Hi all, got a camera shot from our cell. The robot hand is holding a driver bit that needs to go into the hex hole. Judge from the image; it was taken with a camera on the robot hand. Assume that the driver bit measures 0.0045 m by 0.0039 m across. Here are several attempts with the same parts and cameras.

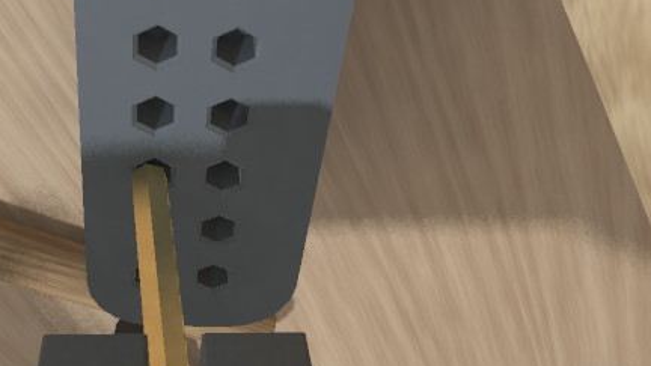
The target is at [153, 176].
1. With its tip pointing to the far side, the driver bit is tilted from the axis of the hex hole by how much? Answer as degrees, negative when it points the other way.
0

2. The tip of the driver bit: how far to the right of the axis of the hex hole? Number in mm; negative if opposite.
-0.6

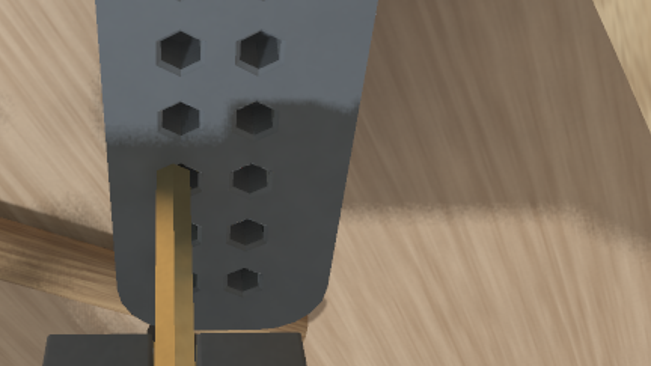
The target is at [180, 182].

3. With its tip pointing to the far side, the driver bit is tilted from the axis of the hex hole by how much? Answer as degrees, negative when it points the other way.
0

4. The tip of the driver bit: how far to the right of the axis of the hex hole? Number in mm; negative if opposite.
-0.9

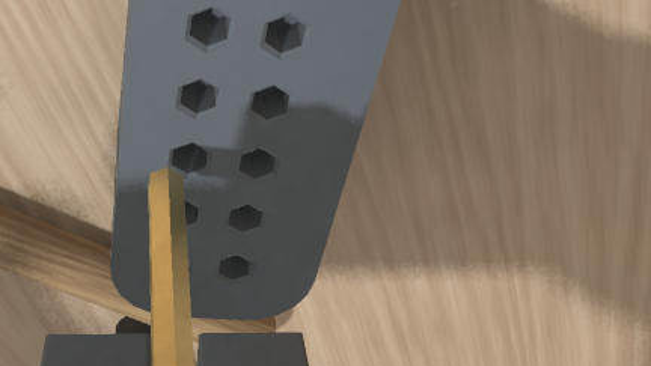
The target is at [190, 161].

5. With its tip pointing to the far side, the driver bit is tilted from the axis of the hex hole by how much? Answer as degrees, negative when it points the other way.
-2

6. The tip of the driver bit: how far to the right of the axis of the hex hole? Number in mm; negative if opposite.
-3.0

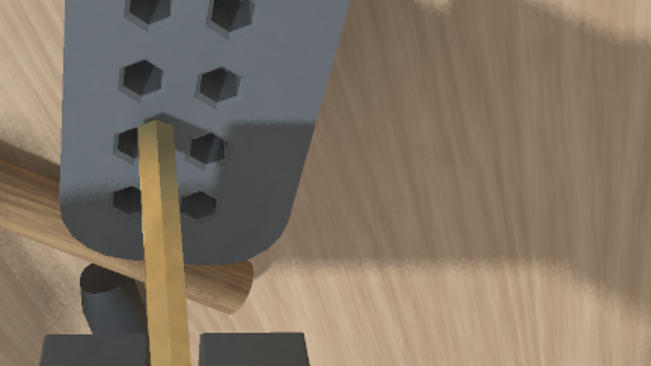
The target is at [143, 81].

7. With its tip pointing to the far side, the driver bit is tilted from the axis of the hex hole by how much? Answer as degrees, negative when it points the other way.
-15

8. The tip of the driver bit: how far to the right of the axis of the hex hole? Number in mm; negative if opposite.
1.4

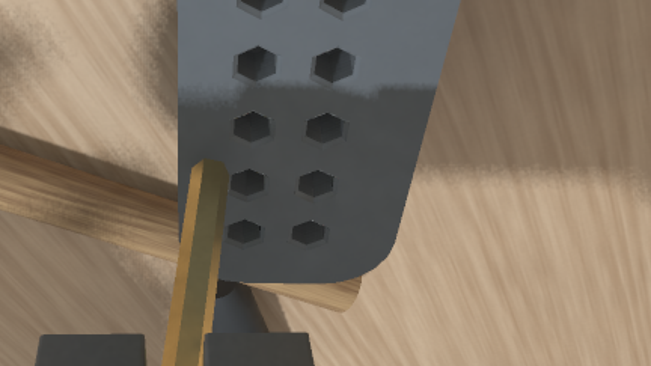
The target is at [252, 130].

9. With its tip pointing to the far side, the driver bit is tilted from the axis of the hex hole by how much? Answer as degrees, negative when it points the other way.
1

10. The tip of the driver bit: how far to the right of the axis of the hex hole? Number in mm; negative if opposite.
-4.9

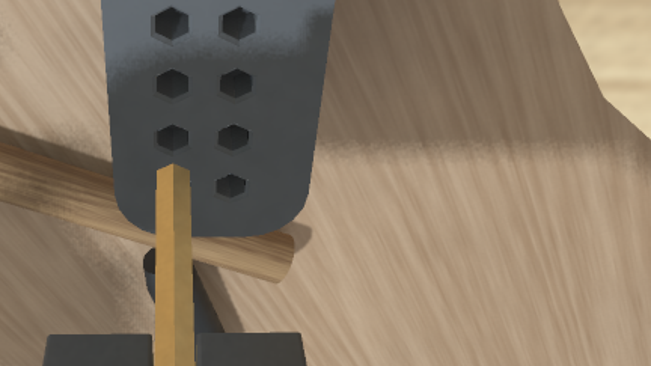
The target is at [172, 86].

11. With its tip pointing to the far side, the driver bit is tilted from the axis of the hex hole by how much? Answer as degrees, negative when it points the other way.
0

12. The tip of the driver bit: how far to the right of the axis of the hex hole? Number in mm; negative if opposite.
0.0

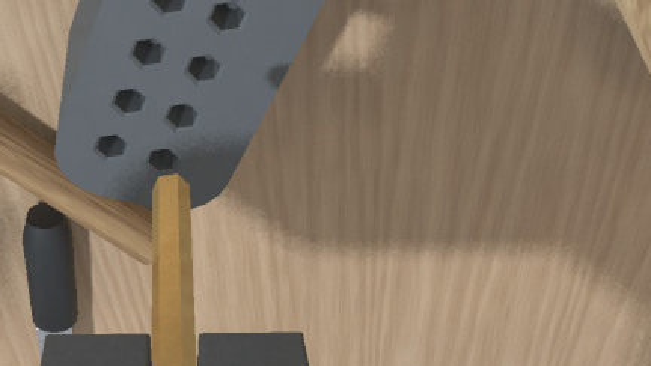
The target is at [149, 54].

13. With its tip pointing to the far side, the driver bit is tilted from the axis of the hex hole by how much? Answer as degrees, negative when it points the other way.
2

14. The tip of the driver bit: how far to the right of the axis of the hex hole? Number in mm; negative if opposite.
2.9

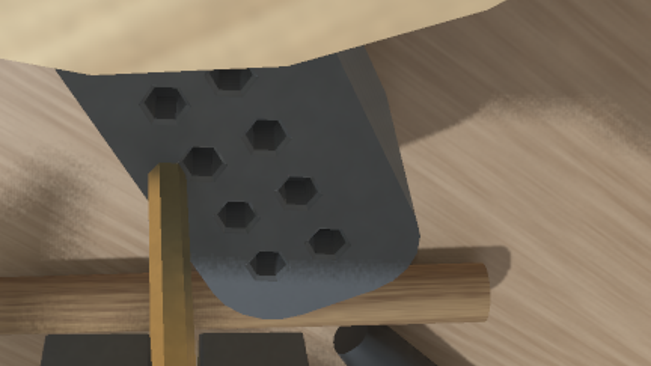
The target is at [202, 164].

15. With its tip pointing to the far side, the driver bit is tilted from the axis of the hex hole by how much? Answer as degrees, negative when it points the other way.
-6

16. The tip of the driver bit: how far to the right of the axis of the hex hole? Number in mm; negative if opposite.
-4.2
